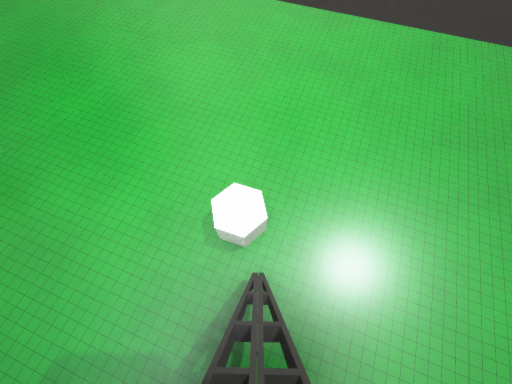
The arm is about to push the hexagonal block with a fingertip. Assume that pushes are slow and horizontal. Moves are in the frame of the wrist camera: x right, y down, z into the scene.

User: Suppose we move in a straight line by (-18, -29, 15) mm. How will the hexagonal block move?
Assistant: It slides, and turns clockwise by about 10° (seen from above).

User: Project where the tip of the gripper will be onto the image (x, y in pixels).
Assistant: (234, 230)

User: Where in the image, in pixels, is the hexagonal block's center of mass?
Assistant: (240, 215)

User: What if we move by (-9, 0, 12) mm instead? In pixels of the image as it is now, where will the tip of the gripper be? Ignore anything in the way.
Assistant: (246, 270)

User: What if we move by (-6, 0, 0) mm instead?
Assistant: (249, 275)

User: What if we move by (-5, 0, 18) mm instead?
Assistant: (251, 267)

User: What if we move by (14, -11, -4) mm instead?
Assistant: (279, 261)
